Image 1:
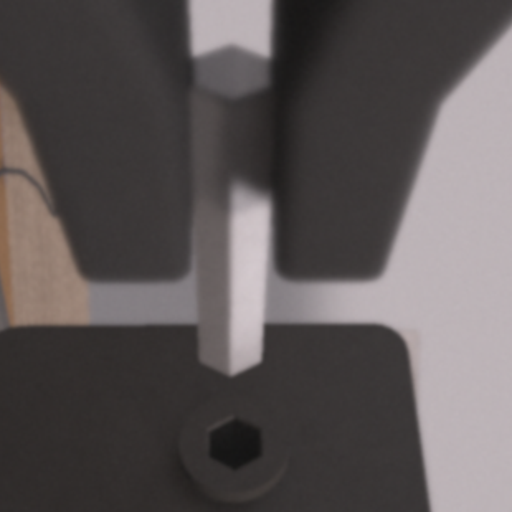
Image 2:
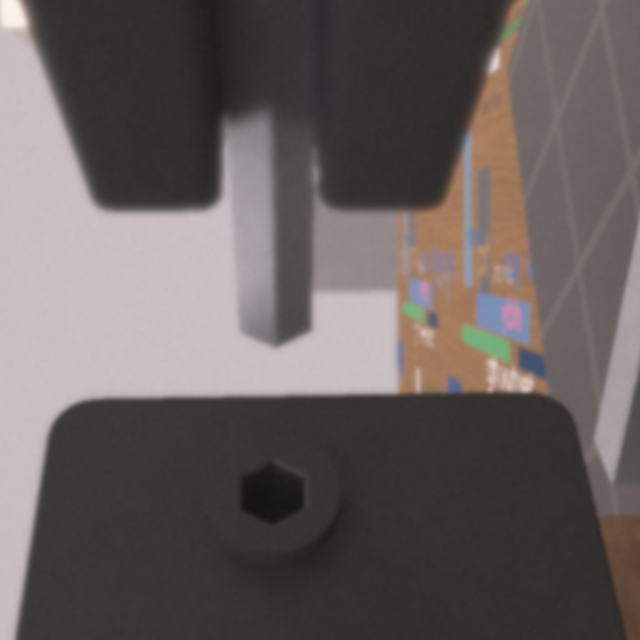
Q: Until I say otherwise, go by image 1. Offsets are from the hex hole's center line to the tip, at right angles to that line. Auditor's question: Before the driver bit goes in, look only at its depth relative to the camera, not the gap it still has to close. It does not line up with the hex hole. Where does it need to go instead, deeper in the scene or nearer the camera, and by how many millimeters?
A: Deeper in the scene, 2.6 mm
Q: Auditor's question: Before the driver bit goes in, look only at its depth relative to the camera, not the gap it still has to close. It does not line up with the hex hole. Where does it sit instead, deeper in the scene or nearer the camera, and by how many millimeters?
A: Nearer the camera, 2.6 mm
